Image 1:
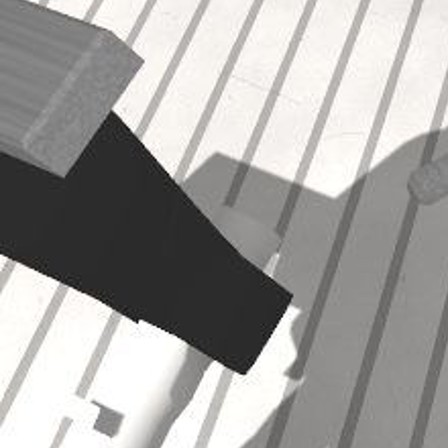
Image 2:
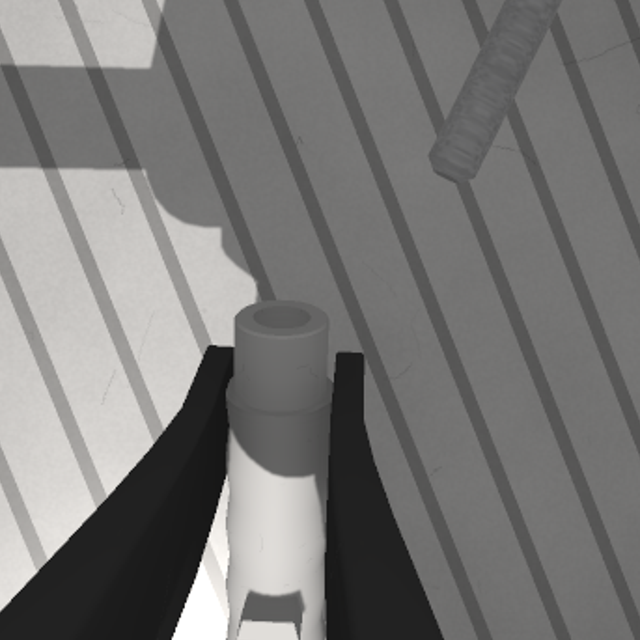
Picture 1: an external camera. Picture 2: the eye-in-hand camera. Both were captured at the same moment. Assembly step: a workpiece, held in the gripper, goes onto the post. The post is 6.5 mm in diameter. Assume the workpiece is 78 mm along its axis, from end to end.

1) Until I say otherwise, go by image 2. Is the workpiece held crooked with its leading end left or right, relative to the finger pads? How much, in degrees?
0°

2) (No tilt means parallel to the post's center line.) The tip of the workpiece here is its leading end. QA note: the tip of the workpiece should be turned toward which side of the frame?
Right

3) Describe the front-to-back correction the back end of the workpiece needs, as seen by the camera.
Leaning toward the camera

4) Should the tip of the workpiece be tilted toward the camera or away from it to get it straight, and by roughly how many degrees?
Away from the camera, 23°

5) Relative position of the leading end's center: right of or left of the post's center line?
left

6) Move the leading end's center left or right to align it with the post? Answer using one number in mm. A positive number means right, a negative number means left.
10
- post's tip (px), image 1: (412,193)
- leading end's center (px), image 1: (251,222)
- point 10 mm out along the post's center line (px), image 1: (359,220)
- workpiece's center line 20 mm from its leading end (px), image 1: (185,327)
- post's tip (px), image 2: (446,177)
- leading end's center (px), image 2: (282,316)
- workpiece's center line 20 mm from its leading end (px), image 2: (279,459)
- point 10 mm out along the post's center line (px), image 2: (410,249)
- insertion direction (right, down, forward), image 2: [0.44, -0.90, 0.04]
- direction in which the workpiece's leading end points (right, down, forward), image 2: [0.05, -0.94, -0.33]
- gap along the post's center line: 24 mm
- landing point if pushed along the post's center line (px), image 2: (371,138)
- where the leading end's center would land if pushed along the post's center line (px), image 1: (381,156)

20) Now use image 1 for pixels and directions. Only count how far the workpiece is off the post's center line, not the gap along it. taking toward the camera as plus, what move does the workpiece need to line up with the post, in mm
+7 mm

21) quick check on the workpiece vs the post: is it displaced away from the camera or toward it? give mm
away from the camera, 7 mm
